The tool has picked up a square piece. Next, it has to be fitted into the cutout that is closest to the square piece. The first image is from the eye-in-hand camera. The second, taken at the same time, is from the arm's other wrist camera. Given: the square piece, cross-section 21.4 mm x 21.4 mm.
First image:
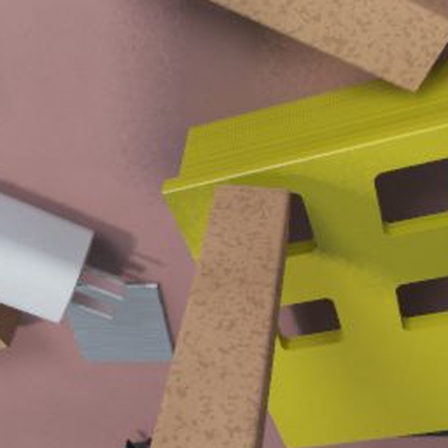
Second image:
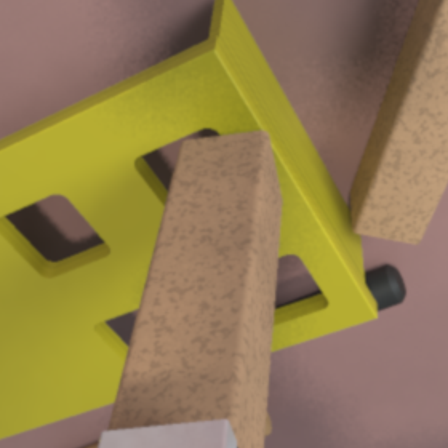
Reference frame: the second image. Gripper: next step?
Swing the square piece's tail end 2 deg to the right and 3 deg away from the viewer, pivoting on its tip. Turn it 17 deg anticlockwise, as seen from its tail end. Move the square piece 9 mm to the left and 9 mm away from the viewer. Then slide it straight in.

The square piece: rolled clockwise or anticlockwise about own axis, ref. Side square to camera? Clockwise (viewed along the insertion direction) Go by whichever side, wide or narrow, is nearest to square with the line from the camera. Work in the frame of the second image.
Anticlockwise
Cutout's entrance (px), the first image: (272, 230)
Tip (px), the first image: (253, 216)
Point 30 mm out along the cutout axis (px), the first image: (269, 295)
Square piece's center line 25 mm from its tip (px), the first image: (242, 273)
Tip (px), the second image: (232, 174)
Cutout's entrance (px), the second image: (195, 178)
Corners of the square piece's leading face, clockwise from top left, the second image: (179, 141), (268, 129), (283, 205), (200, 214)
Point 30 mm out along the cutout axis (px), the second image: (184, 257)
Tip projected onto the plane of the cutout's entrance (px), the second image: (234, 154)
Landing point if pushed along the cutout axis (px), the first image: (254, 200)

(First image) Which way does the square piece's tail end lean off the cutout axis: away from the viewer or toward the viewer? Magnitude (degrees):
1 deg away

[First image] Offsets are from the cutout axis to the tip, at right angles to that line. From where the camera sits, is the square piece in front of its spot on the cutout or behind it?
in front

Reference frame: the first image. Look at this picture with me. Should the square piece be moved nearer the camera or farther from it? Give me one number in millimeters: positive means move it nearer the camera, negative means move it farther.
-11 mm
